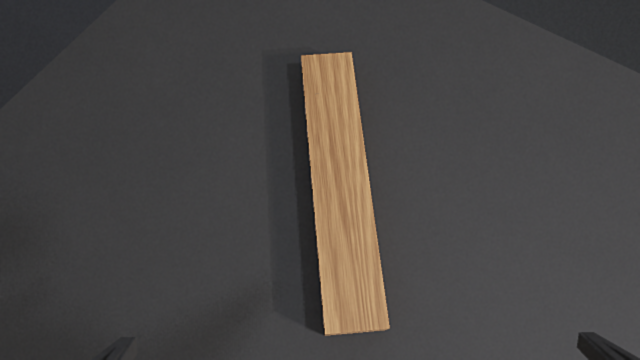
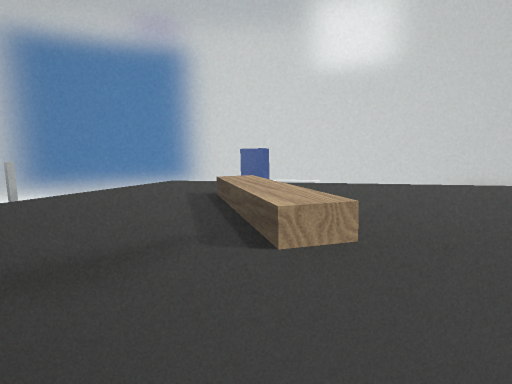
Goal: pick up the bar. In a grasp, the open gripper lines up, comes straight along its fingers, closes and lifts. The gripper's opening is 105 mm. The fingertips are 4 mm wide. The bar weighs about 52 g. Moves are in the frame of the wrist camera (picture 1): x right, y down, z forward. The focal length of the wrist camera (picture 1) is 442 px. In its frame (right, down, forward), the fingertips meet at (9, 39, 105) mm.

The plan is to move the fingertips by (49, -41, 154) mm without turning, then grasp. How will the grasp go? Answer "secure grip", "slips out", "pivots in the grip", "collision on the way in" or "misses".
collision on the way in
